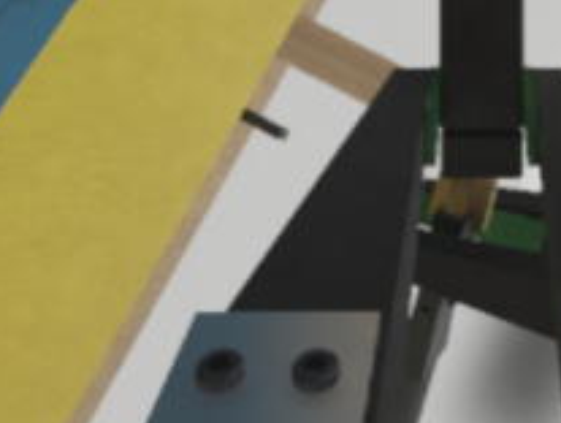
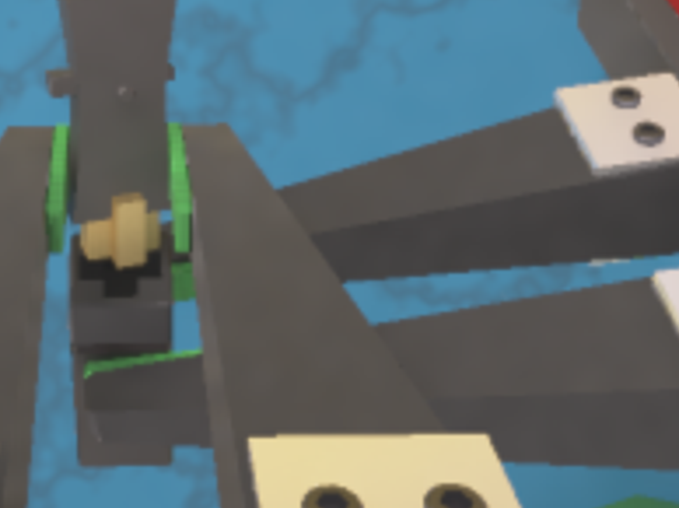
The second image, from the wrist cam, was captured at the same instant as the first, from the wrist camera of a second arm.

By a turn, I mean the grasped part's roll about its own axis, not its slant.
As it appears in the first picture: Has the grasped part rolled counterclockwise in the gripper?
No
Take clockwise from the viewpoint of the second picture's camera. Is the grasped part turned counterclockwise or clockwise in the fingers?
Counterclockwise
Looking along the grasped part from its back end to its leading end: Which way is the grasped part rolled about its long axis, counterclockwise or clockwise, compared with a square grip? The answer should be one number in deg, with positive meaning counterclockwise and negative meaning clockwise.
+17
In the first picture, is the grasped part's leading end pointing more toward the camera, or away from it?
Toward
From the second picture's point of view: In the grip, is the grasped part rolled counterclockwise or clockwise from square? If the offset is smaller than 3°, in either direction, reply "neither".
Counterclockwise
